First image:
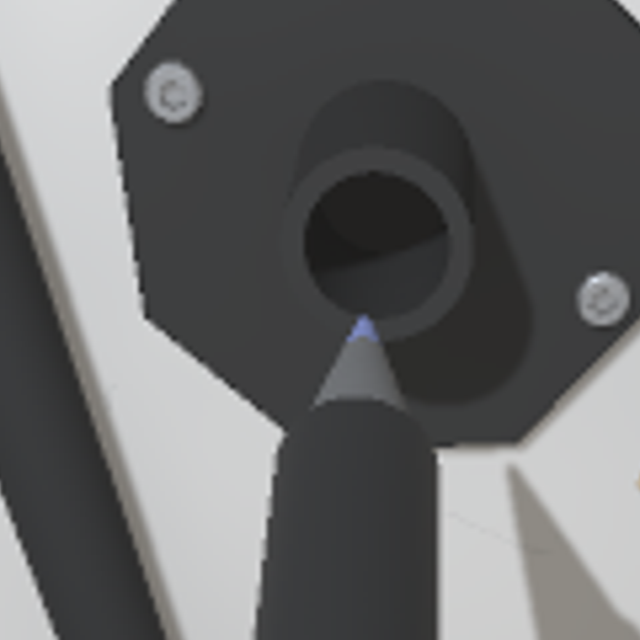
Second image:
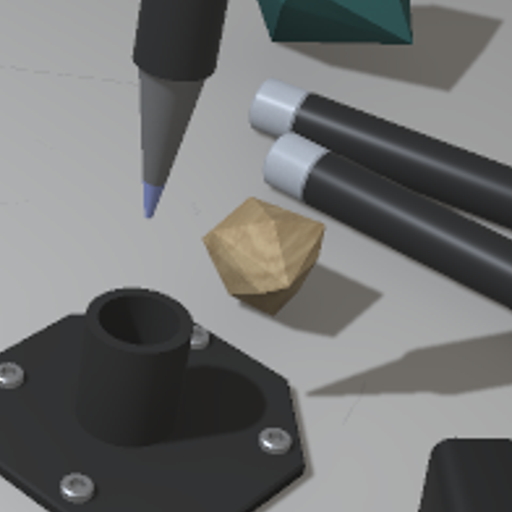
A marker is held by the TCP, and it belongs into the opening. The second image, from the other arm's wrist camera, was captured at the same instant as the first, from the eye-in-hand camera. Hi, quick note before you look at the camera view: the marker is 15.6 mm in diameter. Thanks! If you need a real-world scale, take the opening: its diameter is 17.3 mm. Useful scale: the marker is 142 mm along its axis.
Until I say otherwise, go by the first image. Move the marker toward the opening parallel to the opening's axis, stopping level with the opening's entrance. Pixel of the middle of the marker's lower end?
(376, 238)

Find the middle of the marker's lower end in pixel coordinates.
(365, 324)

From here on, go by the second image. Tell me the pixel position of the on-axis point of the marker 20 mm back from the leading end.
(163, 126)

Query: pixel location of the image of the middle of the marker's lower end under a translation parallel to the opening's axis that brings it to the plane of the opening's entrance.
(134, 319)

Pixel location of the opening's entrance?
(139, 319)

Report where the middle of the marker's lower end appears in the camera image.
(148, 216)

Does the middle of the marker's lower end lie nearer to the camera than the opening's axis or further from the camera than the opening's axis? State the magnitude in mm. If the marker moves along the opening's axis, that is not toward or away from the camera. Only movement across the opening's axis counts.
0.1 mm nearer

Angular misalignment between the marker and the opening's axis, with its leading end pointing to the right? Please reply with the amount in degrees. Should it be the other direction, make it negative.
-1

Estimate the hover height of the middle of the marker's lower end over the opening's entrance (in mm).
25.3

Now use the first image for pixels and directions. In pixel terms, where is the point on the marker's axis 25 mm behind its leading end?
(359, 433)

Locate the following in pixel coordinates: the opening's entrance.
(376, 247)

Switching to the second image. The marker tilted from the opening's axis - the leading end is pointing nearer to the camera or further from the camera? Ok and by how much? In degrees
2 degrees nearer

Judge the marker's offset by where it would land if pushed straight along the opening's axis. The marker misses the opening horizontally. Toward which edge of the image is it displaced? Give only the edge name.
left

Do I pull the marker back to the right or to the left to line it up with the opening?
right

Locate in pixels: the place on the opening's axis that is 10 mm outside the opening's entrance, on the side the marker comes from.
(144, 280)

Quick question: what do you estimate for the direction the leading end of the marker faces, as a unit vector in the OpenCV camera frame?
[-0.11, 0.79, 0.60]
